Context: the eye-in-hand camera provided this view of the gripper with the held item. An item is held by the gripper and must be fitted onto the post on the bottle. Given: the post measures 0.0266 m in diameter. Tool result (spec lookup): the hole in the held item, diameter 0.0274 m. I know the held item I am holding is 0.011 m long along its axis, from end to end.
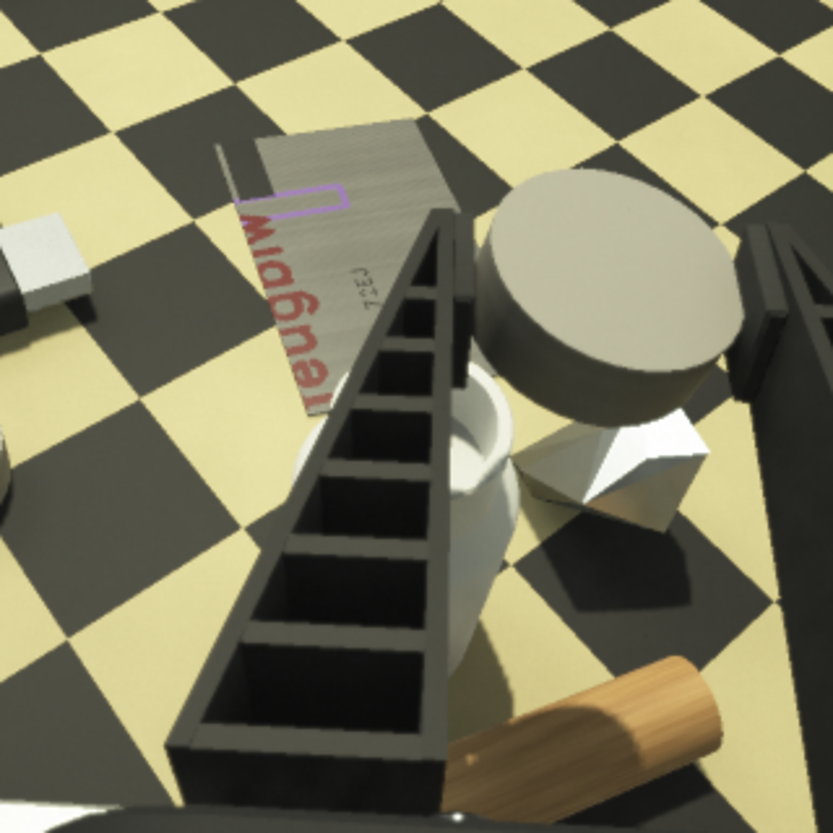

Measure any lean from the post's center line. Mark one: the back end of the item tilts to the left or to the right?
right

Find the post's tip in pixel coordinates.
(423,417)

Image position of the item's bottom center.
(584,323)

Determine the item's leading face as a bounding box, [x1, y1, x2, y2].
[464, 231, 701, 429]

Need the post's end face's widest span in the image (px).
179 px

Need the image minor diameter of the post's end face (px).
146 px

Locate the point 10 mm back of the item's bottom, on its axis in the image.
(615,269)

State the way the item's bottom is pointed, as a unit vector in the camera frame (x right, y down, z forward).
[-0.22, 0.62, 0.75]

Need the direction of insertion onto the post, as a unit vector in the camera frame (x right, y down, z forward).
[-0.12, 0.64, 0.76]

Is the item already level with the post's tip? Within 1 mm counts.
No

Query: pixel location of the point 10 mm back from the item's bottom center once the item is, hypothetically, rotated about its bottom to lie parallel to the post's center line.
(606,268)

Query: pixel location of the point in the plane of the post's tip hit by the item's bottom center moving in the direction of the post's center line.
(533,454)
